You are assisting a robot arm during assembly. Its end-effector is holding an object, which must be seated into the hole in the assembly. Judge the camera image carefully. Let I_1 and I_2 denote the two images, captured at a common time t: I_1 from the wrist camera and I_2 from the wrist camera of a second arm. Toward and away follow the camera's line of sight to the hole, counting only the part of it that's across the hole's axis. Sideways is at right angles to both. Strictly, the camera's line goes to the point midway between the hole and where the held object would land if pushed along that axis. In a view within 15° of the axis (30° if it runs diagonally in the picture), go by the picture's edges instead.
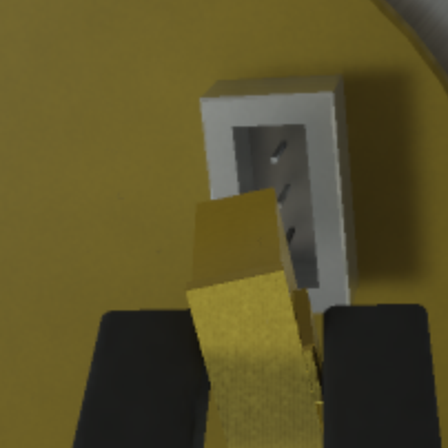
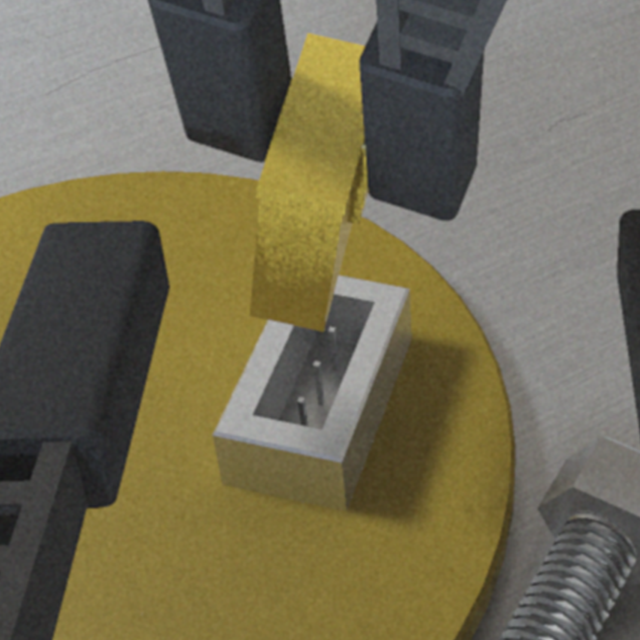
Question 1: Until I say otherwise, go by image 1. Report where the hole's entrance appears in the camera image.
(276, 208)
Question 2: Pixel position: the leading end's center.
(256, 281)
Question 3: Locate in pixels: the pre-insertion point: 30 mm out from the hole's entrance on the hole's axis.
(230, 296)
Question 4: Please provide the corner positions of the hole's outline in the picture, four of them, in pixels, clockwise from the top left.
(231, 126), (305, 123), (319, 287), (249, 290)
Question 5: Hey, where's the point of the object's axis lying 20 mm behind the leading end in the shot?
(260, 365)
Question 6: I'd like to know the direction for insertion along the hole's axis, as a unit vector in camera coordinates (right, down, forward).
[0.07, -0.33, 0.94]
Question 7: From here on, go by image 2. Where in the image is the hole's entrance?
(316, 356)
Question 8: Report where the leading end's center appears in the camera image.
(307, 252)
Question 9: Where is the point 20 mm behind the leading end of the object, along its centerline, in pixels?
(322, 142)
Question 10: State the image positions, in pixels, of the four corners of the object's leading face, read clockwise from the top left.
(292, 178), (360, 193), (323, 333), (249, 317)
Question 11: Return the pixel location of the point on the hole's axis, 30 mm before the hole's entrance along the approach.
(297, 188)
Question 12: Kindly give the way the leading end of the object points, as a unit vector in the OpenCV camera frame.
[-0.20, 0.65, 0.73]
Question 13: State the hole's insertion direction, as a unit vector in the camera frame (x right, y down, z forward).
[-0.04, 0.74, 0.67]
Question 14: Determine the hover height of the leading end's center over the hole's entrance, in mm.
21 mm
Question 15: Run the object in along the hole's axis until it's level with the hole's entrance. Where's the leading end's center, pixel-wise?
(319, 367)
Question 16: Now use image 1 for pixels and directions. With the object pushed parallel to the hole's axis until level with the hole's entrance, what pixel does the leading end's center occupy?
(286, 221)
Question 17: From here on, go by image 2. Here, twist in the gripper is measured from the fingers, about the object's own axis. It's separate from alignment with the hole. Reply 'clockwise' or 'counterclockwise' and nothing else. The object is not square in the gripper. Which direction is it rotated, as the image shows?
counterclockwise
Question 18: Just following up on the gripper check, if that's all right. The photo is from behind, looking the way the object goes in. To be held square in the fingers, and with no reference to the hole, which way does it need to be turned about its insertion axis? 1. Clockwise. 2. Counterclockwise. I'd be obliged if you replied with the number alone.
1
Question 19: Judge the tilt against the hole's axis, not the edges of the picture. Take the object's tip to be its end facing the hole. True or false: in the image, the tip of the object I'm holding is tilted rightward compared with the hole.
False
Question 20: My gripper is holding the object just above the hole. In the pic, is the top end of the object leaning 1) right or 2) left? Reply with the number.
1
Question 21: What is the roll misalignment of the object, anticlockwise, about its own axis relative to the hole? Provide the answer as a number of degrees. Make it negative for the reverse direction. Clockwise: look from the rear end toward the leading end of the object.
7
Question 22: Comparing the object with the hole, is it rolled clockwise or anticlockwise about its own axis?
anticlockwise
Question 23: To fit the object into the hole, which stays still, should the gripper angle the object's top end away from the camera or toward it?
Angle the top end 8 degrees away from the camera.
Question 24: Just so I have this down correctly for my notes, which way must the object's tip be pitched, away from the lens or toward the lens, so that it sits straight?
Toward
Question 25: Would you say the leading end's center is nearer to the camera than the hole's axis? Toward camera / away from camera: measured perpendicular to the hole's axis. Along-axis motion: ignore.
yes
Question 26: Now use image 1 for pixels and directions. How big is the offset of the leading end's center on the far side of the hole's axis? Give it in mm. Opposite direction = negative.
1
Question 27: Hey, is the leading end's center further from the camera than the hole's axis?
yes
